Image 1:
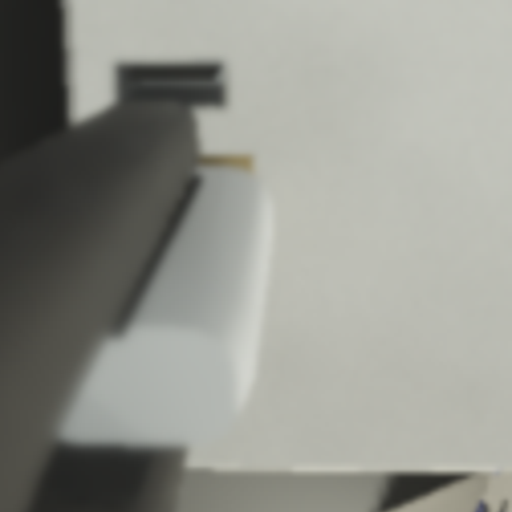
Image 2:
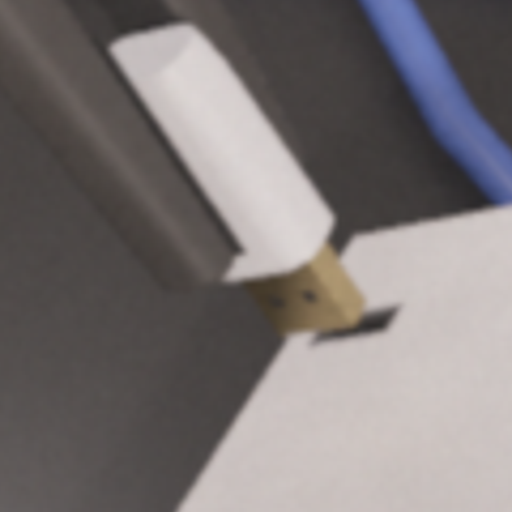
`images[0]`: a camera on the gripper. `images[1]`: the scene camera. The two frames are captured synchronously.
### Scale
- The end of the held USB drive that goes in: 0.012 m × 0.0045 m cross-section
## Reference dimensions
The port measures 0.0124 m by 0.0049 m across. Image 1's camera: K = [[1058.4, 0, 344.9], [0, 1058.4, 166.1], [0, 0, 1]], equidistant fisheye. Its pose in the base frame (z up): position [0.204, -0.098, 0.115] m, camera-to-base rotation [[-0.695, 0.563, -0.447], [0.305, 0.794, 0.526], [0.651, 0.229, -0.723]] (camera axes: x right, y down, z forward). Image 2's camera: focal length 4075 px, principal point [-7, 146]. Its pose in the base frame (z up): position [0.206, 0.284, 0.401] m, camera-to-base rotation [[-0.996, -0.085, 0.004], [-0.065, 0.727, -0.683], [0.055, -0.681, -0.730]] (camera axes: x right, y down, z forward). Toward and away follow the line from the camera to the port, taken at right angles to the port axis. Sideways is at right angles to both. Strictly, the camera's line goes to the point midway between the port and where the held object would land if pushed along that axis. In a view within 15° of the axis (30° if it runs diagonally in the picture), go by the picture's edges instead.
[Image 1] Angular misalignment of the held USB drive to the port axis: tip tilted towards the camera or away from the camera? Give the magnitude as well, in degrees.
Towards, 1°
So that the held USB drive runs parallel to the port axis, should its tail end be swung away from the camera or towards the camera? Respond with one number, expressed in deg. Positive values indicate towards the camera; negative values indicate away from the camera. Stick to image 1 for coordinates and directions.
1
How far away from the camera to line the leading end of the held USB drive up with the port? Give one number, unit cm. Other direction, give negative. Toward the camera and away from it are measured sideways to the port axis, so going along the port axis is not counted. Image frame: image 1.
-0.5
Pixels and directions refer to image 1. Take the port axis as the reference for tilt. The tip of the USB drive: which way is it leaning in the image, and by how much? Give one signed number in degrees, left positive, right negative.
2°
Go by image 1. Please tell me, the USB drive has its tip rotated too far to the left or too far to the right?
Too far to the left.
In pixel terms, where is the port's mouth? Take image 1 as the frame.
[170, 85]
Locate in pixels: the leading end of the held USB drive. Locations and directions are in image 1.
[198, 173]
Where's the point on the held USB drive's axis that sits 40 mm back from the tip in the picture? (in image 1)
[134, 365]
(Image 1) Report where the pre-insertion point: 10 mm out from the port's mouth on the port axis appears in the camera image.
[153, 107]
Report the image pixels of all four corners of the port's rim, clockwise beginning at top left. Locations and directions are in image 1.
[114, 63], [225, 63], [226, 106], [116, 106]
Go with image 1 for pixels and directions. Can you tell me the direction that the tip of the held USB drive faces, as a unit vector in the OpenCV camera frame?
[-0.01, -0.33, 0.94]
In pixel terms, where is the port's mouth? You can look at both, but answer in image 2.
[355, 325]
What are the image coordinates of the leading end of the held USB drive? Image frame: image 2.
[324, 320]
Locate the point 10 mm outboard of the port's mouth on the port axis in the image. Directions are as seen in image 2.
[315, 265]
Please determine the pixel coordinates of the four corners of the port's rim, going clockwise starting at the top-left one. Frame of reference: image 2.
[326, 319], [402, 305], [386, 331], [310, 344]
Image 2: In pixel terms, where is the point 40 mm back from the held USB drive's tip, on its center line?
[152, 76]
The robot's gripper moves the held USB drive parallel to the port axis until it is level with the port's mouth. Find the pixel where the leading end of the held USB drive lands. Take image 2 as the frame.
[353, 363]
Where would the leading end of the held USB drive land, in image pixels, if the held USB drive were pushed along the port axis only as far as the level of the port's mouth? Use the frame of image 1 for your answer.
[207, 154]
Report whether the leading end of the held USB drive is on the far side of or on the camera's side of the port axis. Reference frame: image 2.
Camera's side
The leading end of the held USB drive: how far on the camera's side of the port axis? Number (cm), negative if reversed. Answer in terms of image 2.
0.8
